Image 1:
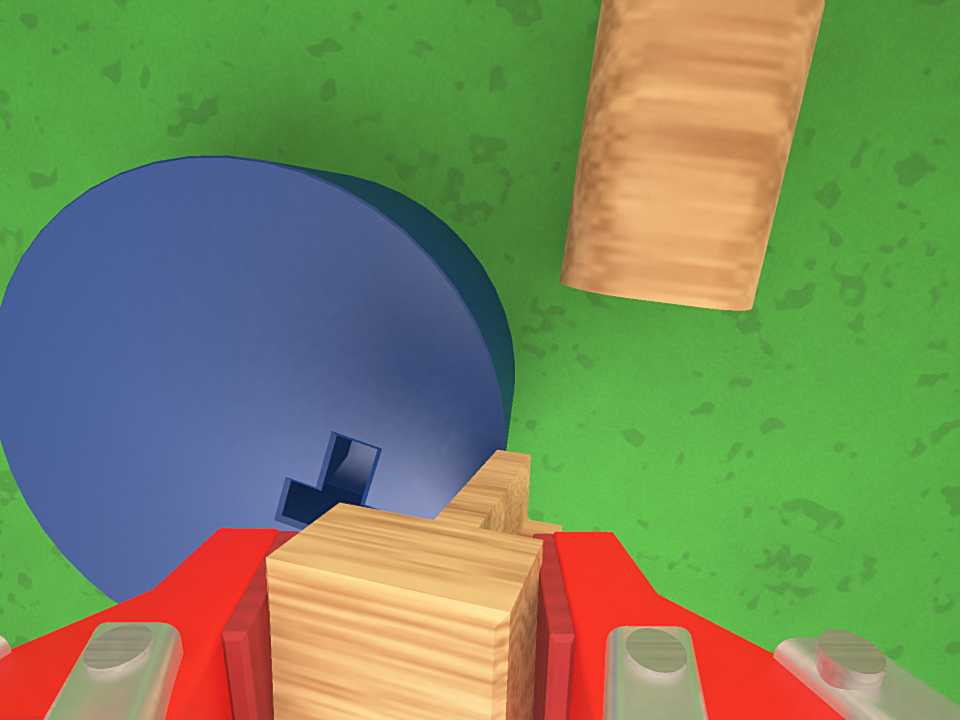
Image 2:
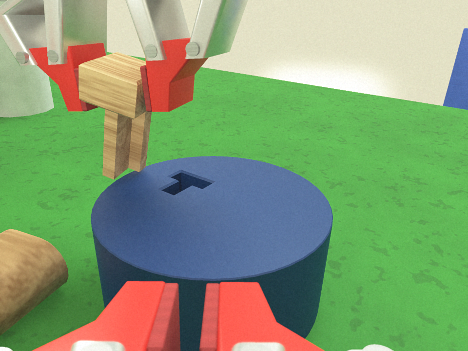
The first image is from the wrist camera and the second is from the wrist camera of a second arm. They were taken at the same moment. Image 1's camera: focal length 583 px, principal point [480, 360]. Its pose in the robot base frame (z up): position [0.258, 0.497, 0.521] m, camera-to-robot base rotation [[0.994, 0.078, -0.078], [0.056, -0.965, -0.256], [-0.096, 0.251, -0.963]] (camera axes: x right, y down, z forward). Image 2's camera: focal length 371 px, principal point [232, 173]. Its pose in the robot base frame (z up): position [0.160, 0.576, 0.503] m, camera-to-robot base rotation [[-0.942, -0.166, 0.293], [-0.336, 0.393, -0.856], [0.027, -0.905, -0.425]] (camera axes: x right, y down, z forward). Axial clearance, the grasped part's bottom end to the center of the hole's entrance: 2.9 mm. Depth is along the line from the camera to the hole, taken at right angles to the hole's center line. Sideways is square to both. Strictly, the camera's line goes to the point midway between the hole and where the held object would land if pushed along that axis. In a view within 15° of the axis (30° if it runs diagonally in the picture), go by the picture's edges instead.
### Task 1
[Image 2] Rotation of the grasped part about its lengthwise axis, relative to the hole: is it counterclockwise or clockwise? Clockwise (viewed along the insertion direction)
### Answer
counterclockwise

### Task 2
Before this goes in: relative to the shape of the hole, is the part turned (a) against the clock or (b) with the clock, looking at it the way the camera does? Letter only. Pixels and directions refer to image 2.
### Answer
a

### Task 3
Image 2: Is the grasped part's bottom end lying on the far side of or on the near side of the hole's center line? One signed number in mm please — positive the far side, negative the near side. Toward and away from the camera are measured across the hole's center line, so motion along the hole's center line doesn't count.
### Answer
13.9

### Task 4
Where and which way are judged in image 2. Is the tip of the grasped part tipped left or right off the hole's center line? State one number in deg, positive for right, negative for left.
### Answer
-9

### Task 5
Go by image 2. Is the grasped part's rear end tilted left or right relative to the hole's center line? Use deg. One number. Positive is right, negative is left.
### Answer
9

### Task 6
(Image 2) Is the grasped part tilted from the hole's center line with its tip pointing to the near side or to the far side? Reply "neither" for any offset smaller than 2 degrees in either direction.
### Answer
far side

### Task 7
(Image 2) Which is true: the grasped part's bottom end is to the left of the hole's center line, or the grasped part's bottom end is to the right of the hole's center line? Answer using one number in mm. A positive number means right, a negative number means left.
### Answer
-26.8
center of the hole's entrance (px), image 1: [341, 490]
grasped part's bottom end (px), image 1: [511, 500]
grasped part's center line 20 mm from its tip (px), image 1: [473, 559]
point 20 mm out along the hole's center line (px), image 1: [296, 555]
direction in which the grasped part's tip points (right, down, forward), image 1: [0.31, -0.17, 0.94]
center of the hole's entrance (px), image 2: [182, 183]
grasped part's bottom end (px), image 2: [119, 168]
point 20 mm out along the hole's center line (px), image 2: [181, 140]
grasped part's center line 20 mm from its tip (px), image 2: [121, 129]
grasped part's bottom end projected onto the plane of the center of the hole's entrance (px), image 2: [120, 174]
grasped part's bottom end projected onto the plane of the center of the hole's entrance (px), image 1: [512, 492]
